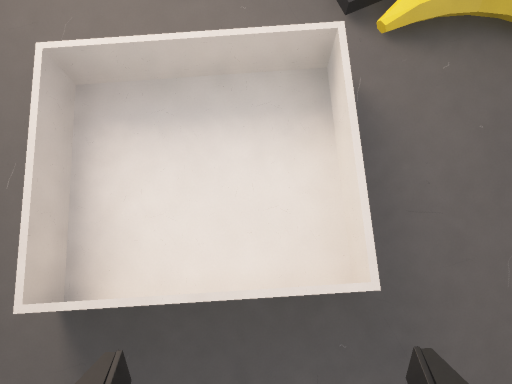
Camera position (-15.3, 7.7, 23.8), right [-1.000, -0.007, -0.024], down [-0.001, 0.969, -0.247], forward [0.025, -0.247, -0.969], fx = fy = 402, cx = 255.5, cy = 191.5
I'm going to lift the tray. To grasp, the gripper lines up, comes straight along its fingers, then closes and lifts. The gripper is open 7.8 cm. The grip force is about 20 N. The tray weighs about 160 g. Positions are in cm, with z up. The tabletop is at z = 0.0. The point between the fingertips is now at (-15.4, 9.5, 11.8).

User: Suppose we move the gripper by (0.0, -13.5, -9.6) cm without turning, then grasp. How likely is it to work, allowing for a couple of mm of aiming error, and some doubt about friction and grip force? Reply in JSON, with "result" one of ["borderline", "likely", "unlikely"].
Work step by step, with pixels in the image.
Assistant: Open fingertips: (201, 93) and (333, 89)
Their height above the table: 2.3 cm
Way in: a finger hits the tray at (349, 121).
Answer: {"result": "unlikely"}

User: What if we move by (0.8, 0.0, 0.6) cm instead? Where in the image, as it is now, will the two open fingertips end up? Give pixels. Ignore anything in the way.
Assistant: (92, 368) and (387, 365)

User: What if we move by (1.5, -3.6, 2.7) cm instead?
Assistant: (40, 219) and (370, 213)
